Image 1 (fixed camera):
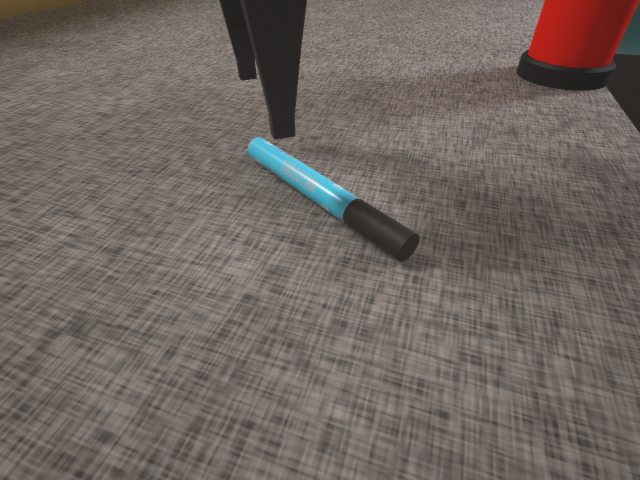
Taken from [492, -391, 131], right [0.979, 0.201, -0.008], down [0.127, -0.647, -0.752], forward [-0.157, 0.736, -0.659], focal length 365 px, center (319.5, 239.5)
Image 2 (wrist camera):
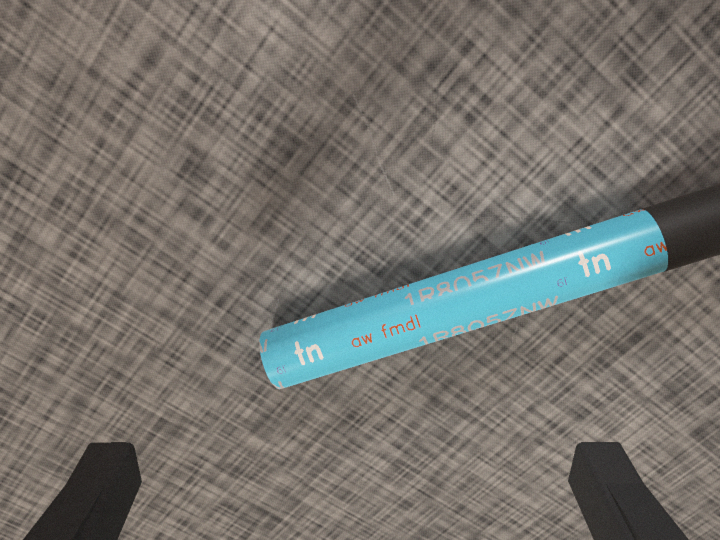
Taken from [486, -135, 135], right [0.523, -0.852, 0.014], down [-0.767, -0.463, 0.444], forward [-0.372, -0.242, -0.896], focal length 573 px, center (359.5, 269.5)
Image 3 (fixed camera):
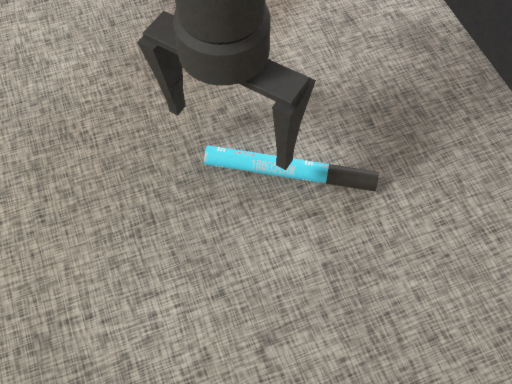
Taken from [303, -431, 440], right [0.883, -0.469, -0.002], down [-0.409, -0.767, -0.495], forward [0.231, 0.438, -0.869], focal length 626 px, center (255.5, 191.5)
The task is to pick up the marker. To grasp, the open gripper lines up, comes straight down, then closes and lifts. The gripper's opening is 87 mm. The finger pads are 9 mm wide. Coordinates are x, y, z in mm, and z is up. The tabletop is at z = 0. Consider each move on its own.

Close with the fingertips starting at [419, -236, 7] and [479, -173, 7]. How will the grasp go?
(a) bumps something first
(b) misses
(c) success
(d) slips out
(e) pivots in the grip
c

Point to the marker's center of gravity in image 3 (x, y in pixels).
[291, 168]

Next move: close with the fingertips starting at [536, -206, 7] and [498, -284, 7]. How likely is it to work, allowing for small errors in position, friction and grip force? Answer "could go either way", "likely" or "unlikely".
could go either way

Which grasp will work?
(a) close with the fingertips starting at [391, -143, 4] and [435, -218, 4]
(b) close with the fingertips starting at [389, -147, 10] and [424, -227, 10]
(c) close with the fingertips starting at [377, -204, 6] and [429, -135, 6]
(c)

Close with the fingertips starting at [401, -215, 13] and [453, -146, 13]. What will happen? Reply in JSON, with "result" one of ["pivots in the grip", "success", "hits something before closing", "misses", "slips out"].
{"result": "slips out"}

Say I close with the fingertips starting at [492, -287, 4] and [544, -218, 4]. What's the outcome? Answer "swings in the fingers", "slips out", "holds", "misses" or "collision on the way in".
misses

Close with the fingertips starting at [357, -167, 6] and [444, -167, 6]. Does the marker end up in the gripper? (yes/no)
no
